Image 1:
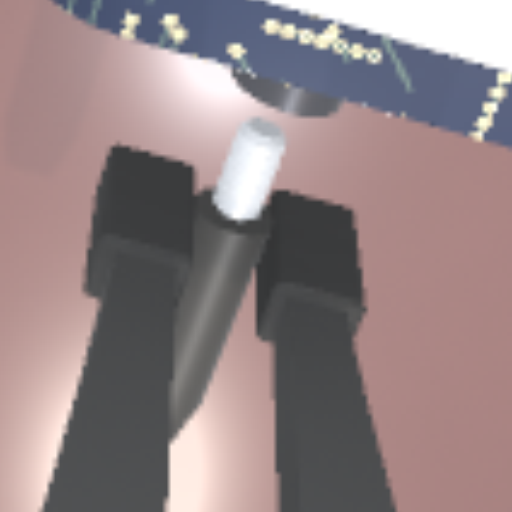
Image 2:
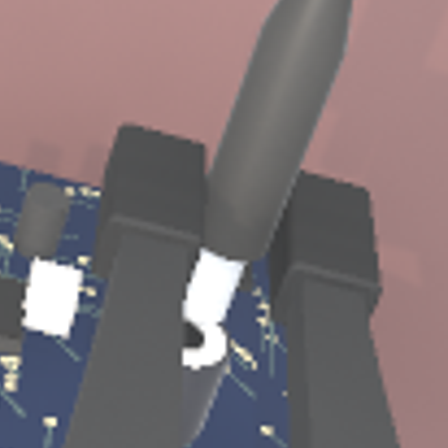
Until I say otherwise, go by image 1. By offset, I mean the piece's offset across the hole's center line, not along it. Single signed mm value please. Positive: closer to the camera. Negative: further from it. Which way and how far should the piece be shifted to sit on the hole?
-1.9

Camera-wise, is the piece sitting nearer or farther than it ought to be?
nearer
